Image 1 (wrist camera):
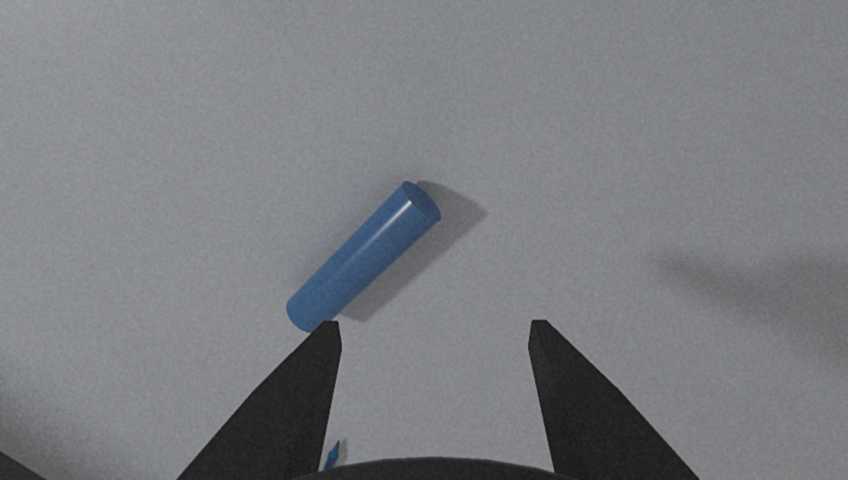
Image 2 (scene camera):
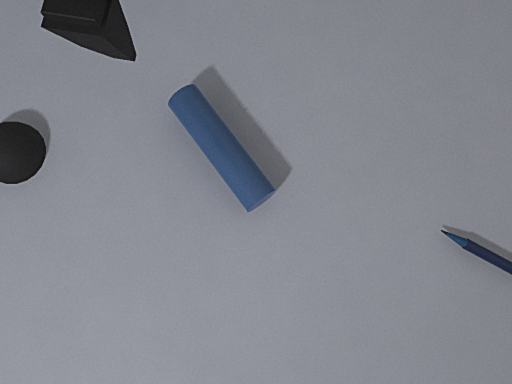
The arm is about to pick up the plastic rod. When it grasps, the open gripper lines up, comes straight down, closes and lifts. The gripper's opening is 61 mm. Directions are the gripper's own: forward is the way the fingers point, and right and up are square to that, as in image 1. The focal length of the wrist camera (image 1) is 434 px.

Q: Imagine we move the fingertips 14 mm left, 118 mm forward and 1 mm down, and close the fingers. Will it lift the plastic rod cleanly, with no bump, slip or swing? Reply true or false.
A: false

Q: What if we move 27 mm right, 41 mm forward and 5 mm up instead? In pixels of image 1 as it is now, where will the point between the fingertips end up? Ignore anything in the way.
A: (501, 250)

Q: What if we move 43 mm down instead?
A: (435, 419)
